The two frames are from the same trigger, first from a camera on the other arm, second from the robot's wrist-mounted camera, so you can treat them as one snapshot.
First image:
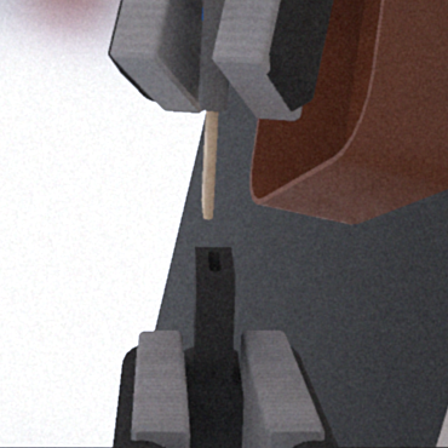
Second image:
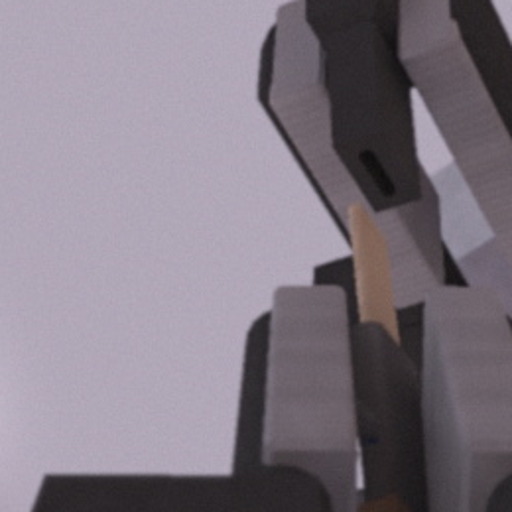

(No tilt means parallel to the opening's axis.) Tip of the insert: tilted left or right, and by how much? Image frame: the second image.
Left by 2.1°

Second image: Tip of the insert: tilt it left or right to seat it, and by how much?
Right by 2.1°

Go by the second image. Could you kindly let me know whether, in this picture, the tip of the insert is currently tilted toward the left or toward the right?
The tip is tilted toward the left.

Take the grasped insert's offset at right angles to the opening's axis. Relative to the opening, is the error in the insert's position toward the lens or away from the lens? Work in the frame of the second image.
Toward the lens

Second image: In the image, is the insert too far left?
Yes

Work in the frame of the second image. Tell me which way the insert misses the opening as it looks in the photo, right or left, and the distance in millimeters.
Left, 1.4 millimeters

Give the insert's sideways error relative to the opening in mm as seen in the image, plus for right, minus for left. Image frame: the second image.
-1.4 mm

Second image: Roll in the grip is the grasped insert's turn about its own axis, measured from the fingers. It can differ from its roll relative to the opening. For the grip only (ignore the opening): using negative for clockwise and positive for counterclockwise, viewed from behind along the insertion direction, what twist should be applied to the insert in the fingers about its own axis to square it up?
-25.8°
